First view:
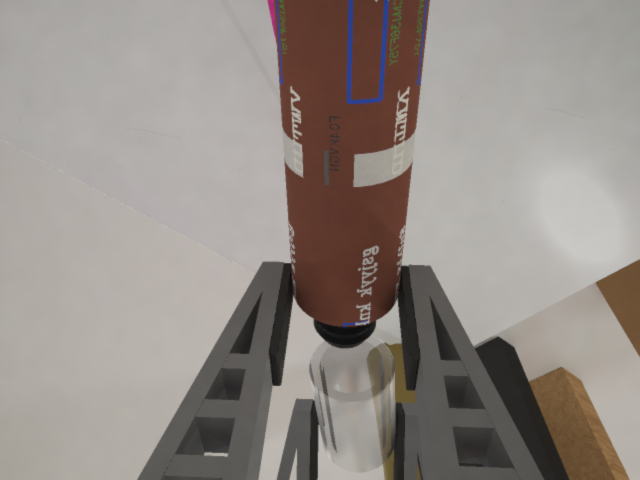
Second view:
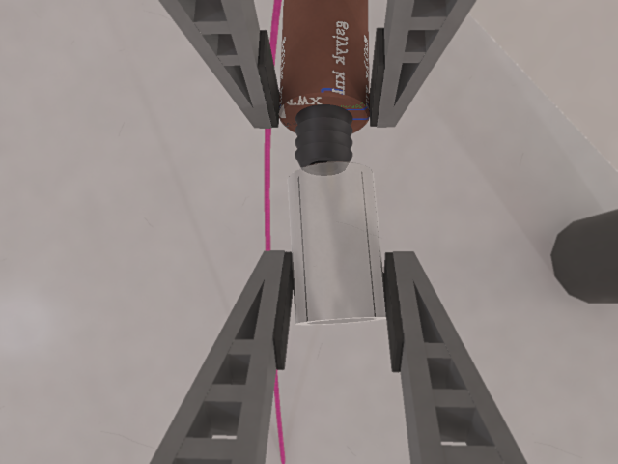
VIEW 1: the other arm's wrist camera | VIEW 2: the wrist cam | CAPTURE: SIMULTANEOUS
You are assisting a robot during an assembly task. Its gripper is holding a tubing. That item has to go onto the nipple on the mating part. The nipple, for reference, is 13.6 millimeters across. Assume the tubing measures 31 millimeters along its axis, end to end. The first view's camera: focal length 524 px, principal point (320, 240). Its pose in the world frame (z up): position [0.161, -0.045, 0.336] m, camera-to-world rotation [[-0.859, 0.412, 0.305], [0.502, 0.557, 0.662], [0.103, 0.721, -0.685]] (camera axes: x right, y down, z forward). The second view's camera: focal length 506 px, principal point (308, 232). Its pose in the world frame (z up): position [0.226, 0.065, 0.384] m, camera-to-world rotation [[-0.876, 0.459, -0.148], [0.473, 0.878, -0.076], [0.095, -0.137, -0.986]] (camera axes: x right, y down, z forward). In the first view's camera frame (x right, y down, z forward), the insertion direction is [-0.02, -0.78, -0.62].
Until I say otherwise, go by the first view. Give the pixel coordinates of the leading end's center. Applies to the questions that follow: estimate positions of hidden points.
(351, 364)
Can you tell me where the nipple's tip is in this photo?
(344, 329)
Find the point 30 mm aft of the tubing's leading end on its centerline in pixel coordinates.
(358, 434)
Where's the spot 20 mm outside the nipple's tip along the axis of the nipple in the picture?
(343, 385)
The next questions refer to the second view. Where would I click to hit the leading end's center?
(330, 177)
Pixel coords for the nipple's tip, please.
(323, 166)
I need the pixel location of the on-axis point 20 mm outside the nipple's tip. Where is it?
(322, 251)
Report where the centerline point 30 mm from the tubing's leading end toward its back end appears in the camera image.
(341, 317)
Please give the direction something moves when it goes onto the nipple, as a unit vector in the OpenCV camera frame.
[0.02, -0.96, 0.28]
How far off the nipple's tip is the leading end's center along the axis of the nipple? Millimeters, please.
4.9 mm
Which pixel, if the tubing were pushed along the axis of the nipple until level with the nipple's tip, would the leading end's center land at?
(330, 156)
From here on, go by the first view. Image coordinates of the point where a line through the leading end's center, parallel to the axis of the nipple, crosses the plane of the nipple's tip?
(352, 350)
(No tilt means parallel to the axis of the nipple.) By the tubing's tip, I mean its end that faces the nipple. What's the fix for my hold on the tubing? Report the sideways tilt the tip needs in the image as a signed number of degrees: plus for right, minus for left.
5°
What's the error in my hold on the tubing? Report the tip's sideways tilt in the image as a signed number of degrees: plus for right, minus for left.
-5°
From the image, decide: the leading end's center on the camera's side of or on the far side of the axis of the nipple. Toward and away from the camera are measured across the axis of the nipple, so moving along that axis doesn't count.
camera's side
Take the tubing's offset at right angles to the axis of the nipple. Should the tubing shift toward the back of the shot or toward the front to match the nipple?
Toward the back
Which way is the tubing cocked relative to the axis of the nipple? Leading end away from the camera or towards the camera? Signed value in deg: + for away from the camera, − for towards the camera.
-3
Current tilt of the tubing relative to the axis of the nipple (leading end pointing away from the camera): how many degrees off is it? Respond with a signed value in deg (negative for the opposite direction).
-3
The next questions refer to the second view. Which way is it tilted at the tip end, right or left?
left
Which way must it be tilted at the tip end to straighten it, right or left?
right
